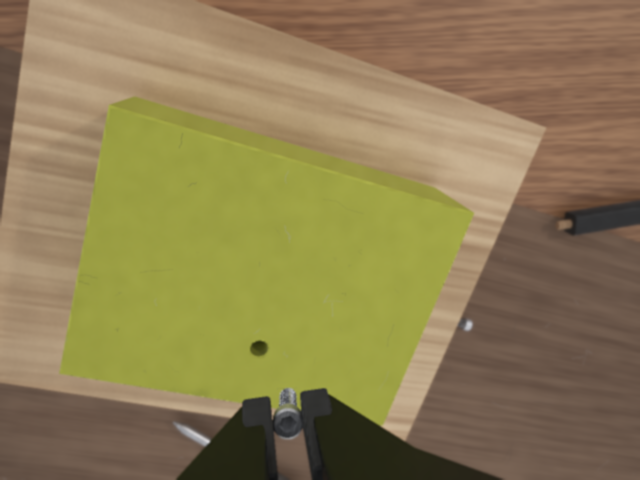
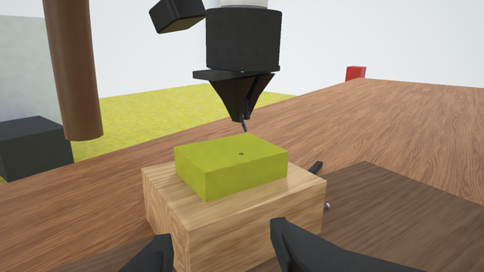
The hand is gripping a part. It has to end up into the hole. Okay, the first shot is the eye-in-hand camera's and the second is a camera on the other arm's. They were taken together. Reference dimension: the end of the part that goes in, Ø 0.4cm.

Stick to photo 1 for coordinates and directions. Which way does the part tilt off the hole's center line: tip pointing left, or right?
right
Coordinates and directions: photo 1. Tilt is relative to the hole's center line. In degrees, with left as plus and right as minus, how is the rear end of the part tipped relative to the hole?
+4°
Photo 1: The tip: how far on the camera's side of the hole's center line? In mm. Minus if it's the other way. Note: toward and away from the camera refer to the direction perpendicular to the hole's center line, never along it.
-0.5
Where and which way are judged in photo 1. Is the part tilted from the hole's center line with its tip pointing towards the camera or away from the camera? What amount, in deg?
21° away
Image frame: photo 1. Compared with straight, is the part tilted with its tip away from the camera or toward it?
It's tilted with its tip away from the camera.
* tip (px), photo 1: (288, 395)
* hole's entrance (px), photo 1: (259, 349)
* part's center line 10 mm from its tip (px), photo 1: (287, 410)
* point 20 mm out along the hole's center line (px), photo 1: (262, 396)
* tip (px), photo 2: (245, 132)
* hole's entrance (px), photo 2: (241, 153)
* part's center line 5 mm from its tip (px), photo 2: (244, 127)
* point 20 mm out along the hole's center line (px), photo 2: (241, 134)
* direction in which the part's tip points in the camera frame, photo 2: [0.31, 0.94, 0.15]
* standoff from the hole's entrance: 20.7 mm
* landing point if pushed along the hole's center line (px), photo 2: (245, 152)
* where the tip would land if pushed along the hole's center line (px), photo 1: (281, 348)
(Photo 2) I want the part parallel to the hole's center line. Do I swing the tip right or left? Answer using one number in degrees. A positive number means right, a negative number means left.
-19
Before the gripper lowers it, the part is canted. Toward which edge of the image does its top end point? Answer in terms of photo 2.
Left
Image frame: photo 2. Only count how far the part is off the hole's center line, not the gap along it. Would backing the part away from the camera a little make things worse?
Yes
